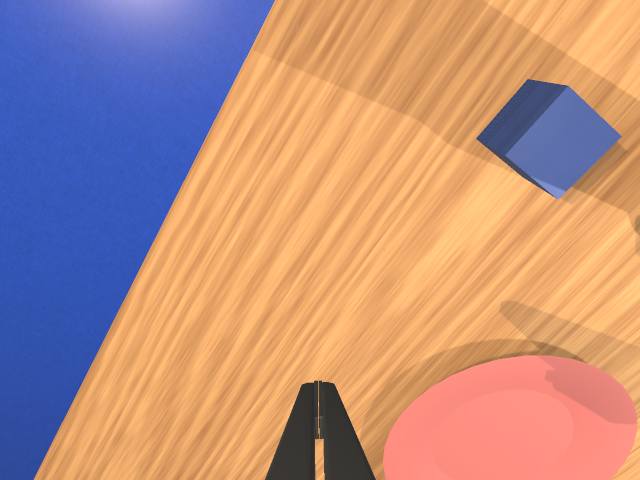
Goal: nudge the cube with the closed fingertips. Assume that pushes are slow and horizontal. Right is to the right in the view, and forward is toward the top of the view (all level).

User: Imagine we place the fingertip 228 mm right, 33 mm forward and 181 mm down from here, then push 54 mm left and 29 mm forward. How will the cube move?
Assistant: It slides, and turns counterclockwise by about 30° (seen from above).
